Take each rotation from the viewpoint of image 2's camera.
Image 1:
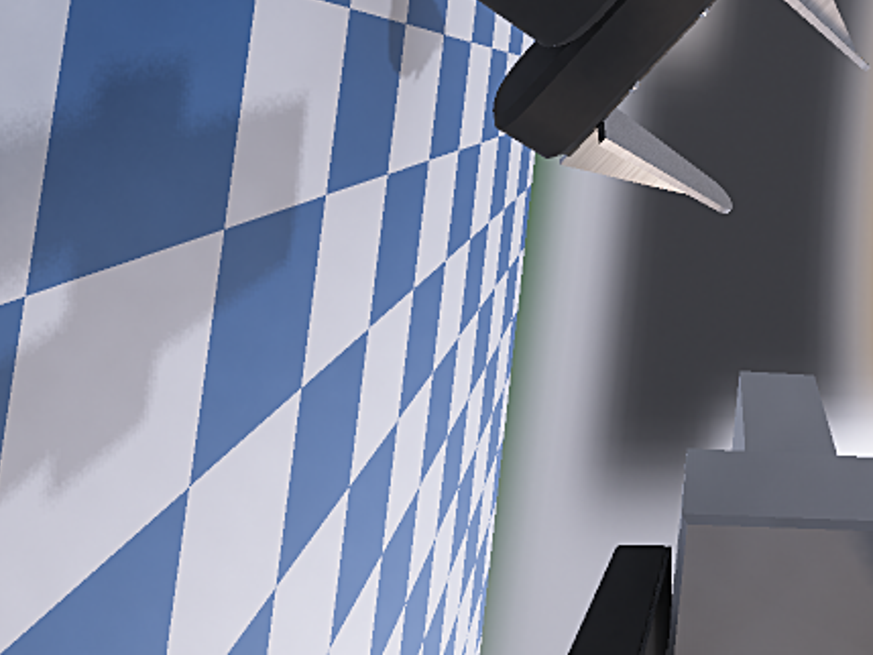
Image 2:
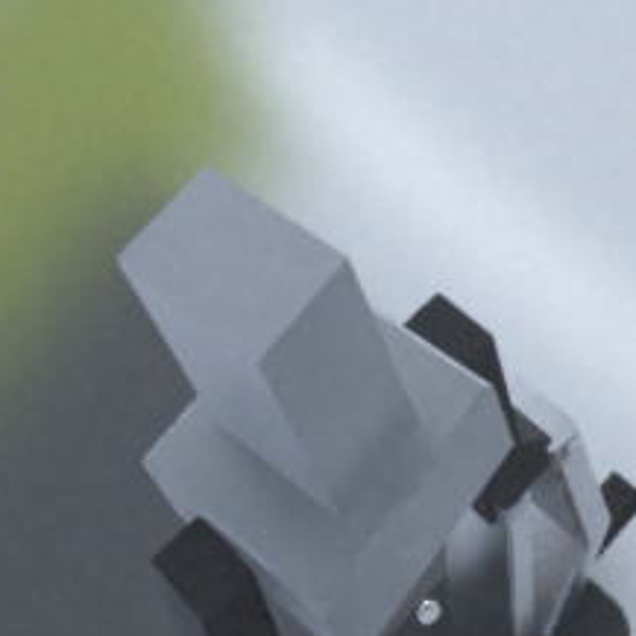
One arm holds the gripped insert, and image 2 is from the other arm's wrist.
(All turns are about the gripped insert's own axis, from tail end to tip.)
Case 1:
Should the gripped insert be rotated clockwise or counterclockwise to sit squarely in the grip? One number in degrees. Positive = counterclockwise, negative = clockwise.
-6

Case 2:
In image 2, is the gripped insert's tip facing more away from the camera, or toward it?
Toward
